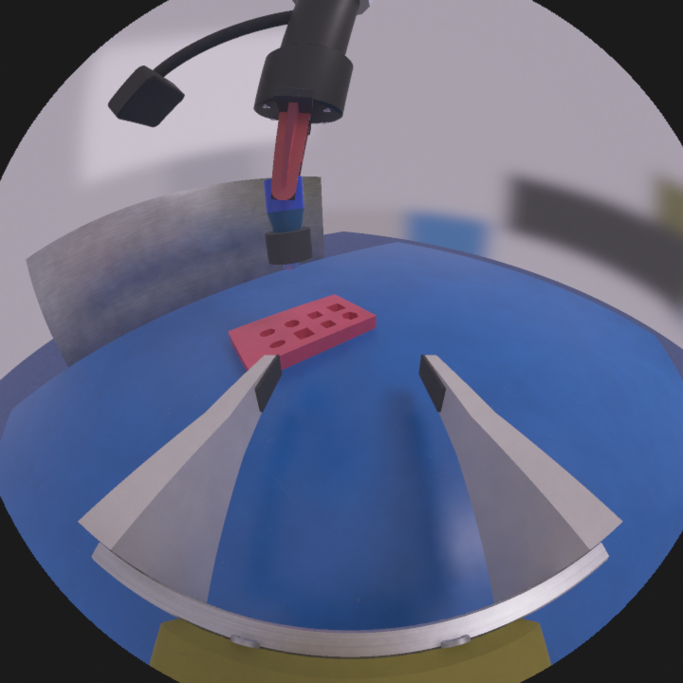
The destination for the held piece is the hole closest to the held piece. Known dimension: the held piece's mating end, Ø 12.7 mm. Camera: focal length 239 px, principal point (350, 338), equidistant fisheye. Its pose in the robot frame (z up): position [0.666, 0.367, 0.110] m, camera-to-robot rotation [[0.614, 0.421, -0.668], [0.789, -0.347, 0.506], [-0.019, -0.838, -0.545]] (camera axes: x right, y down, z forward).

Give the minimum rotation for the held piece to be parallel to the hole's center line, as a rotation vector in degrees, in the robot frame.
[-1, 0, 0]

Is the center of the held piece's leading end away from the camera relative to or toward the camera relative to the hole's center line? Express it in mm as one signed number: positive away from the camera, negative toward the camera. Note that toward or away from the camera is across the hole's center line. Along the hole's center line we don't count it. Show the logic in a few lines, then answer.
Bottom at (291, 267), hole at (292, 323)
Gap along the axis ≈ 48.1 mm
Pushed straight in, it lands at (298, 320)
Its miss has a component of 1.5 px away from the camera
Scale that way ≈ 0.54 px/mm
Offset = 1.5 / 0.54 = 2.8 mm
Final answer: 2.8

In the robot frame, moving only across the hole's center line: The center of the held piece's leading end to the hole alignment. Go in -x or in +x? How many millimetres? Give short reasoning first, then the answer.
Move right ≈ -5.9 mm, along [0.38, 0.93, 0.00]
Move away from the camera ≈ -2.8 mm, along [-0.93, 0.38, 0.00]
x: -5.9 × 0.38 + -2.8 × -0.93 = 0.4 mm
Final answer: 0.4 mm +x

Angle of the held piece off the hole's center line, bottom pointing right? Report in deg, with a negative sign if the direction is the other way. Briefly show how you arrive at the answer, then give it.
Bottom at (291, 267)
50 mm back along its center line: (284, 204)
If it were straight, that would be at (285, 204)
The difference has a component of 0.9 px left
At about 1.37 px/mm, that's 0.9 / 1.37 = 0.7 mm
Its tail end leans asin(0.7 / 50) = 1° that way, so its bottom points right
Final answer: 1

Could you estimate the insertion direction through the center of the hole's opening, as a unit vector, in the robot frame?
[0.00, 0.00, -1.00]

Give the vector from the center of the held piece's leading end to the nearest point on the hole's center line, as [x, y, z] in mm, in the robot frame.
[0.4, -6.5, 0.0]

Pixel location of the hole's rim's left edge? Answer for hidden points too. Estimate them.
(284, 324)

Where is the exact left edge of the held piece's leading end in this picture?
(284, 268)

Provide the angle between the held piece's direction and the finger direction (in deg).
11

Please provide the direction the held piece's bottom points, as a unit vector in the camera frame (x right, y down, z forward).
[0.03, 0.83, 0.55]

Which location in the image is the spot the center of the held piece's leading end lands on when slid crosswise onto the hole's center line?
(284, 269)
